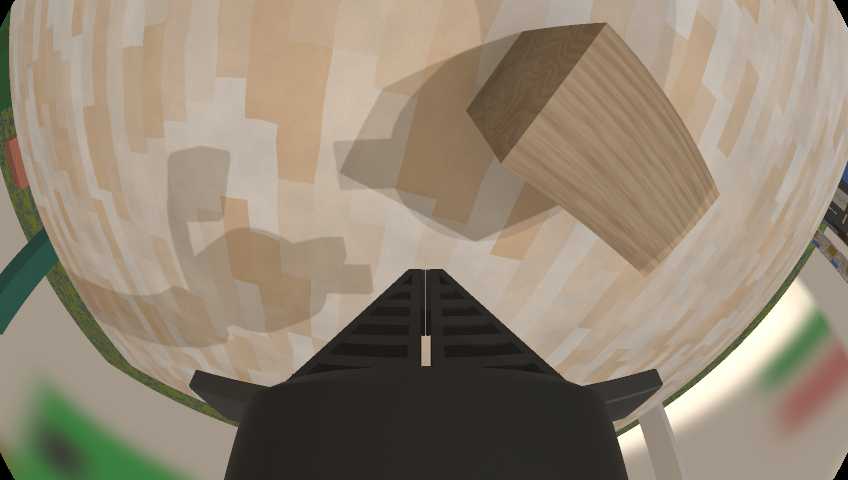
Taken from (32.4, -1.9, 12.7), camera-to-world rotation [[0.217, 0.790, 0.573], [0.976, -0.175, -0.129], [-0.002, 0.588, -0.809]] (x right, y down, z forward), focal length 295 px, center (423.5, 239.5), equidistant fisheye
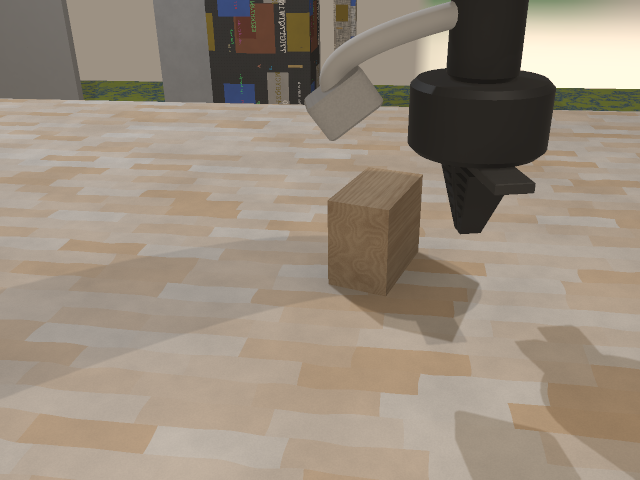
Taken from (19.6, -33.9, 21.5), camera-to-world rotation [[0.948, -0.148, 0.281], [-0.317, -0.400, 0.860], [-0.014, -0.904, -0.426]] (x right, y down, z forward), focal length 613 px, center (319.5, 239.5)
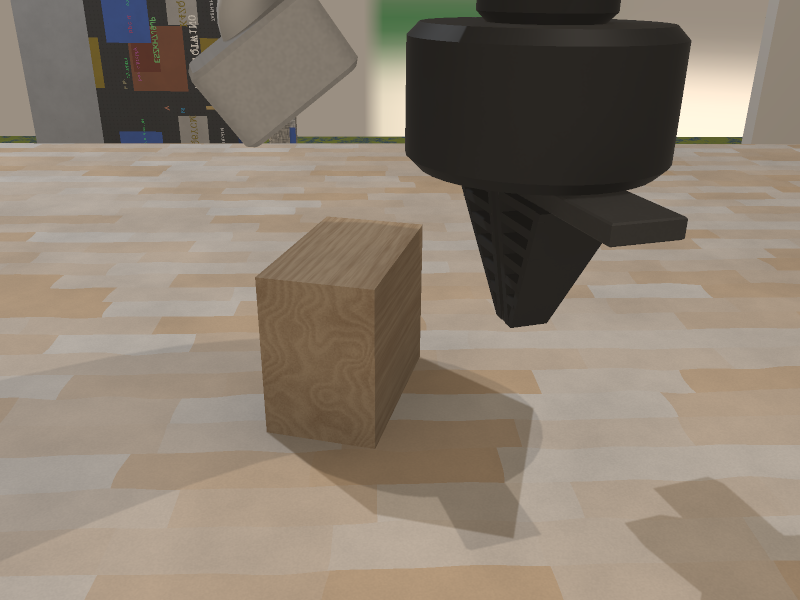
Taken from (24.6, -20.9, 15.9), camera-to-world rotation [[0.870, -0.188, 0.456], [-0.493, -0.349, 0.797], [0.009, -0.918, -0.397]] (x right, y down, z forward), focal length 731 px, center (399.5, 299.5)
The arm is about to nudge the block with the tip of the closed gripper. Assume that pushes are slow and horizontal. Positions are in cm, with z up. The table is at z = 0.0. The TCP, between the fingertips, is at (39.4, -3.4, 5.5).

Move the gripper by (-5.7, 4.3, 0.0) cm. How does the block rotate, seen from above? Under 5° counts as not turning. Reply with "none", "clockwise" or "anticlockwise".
clockwise

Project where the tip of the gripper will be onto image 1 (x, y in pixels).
(545, 89)
